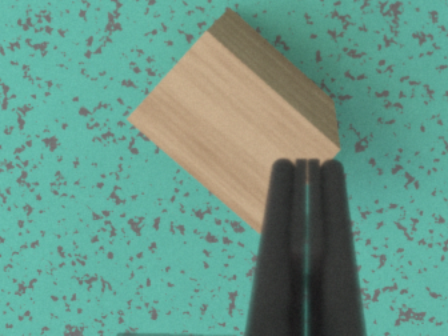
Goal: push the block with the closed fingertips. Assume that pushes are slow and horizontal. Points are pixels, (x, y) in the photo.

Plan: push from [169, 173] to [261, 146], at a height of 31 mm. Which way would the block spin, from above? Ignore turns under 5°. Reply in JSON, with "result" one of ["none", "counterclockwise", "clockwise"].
{"result": "counterclockwise"}
